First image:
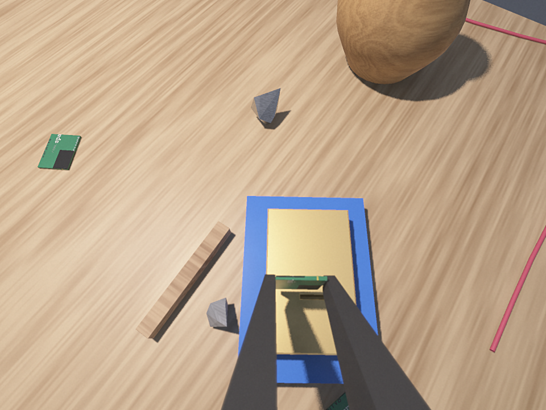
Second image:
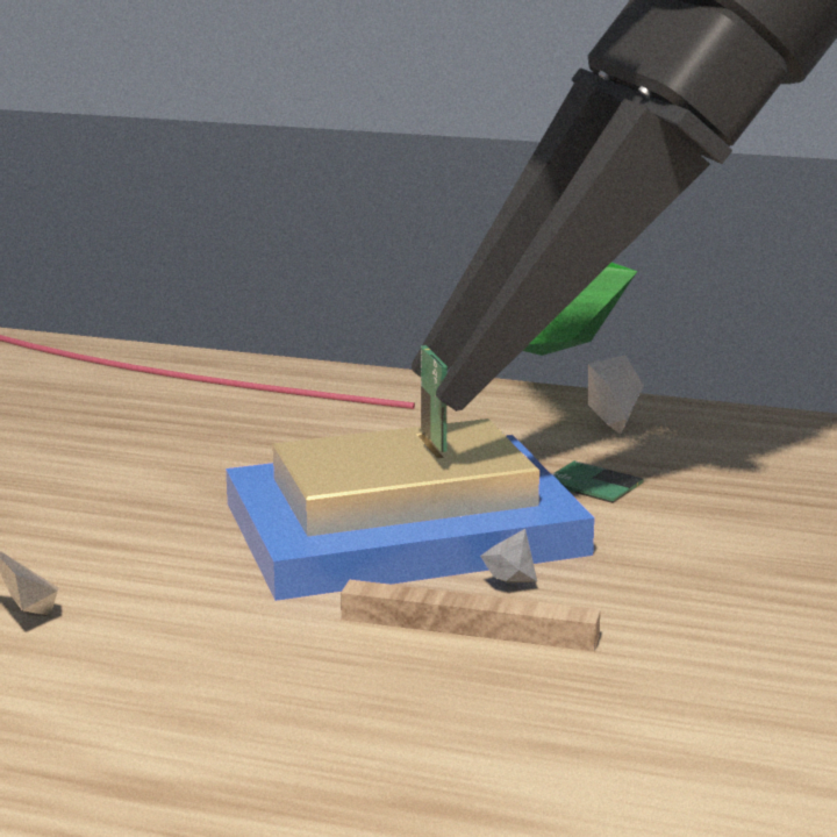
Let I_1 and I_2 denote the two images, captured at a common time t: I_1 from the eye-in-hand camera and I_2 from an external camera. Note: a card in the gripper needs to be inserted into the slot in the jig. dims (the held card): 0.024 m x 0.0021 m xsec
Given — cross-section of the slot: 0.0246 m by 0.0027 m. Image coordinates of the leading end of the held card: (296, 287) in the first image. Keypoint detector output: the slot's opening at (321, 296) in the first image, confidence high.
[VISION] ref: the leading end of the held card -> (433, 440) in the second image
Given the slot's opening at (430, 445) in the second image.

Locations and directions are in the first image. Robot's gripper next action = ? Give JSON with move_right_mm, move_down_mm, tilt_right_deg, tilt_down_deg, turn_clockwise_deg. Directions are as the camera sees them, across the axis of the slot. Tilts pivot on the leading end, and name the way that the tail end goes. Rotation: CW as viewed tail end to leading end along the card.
{"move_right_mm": 15.2, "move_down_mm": 4.1, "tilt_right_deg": 0, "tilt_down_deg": 0, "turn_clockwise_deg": 0}
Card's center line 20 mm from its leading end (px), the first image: (299, 281)
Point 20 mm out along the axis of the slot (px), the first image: (327, 292)
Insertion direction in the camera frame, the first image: [-0.01, 0.39, 0.92]
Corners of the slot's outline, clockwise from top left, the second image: (417, 434), (424, 433), (444, 457), (437, 457)
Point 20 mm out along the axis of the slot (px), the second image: (430, 394)
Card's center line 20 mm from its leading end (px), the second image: (433, 387)
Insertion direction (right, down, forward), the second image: [0.00, 0.93, 0.37]
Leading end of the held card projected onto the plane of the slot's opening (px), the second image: (433, 461)
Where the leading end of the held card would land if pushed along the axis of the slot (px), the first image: (295, 289)

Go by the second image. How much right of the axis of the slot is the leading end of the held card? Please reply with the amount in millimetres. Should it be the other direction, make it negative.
1
